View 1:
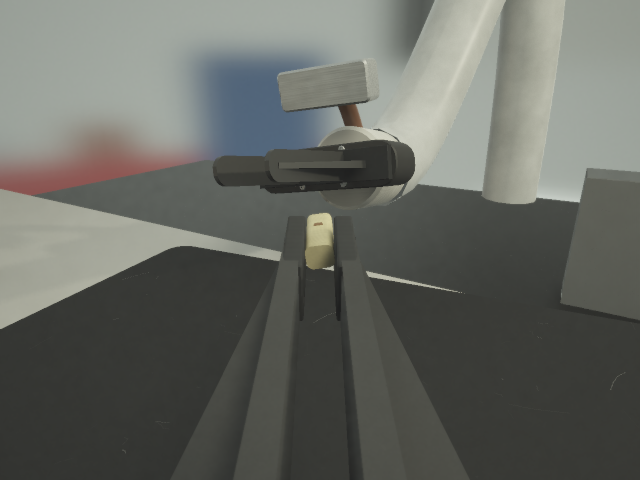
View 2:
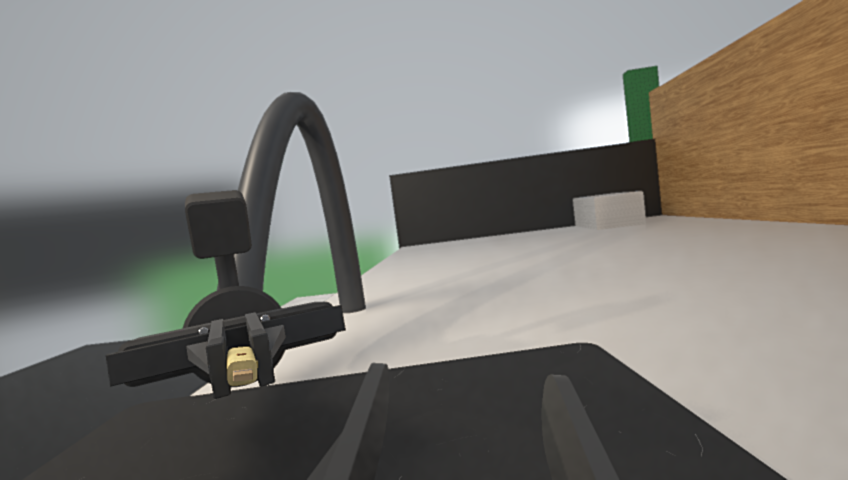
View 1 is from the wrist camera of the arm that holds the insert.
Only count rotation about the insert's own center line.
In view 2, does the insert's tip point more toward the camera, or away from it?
toward
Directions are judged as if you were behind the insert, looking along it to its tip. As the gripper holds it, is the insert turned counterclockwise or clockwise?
counterclockwise
